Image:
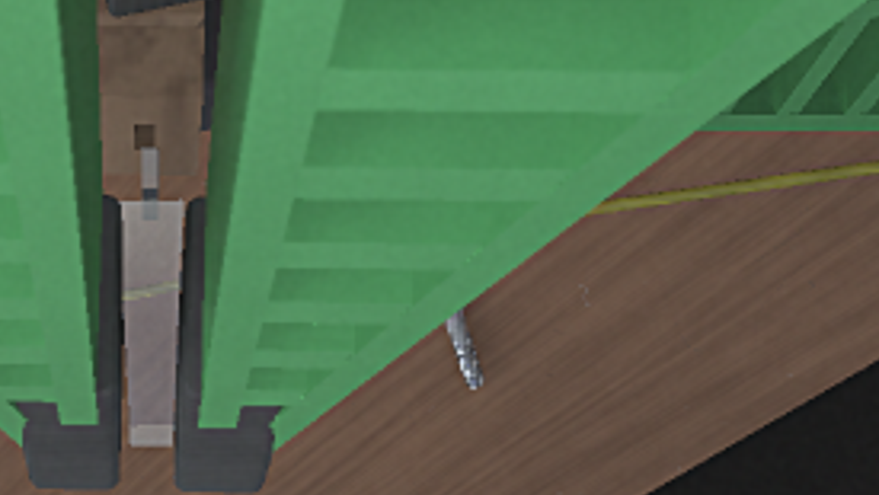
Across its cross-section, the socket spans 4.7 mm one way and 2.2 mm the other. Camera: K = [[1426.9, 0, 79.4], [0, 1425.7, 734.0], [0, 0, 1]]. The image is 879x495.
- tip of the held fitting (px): (149, 159)
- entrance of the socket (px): (144, 137)
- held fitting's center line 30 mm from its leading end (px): (151, 430)
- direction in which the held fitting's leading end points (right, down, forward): [0.00, -0.98, 0.17]
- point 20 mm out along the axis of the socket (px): (139, 308)
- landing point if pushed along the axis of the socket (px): (151, 106)
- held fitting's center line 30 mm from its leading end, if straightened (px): (141, 430)
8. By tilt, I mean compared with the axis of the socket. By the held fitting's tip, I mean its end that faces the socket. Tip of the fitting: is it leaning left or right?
Left.
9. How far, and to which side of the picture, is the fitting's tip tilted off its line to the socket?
2° to the left
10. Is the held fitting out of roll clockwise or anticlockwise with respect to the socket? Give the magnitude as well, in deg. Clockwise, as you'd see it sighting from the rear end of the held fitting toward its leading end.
Can't tell exactly from this view: somewhere between 21° clockwise and 13° anticlockwise. I'd look again from closer, or from another side.
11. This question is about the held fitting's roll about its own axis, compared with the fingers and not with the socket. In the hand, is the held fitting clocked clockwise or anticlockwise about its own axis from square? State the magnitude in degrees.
Can't tell exactly from this view: somewhere between 16° clockwise and 18° anticlockwise. A closer look or another angle would help.
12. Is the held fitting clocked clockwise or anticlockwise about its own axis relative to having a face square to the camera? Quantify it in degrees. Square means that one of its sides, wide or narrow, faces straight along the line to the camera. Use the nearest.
Hard to tell from this view: probably between 14° clockwise and 20° anticlockwise. A closer look or another angle would help.
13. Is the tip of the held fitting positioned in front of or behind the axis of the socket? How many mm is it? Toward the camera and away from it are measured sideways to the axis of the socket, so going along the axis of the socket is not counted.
in front, 6 mm
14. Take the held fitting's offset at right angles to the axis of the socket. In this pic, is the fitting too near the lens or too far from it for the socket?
Too near
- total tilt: 2°
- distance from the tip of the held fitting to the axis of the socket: 6 mm
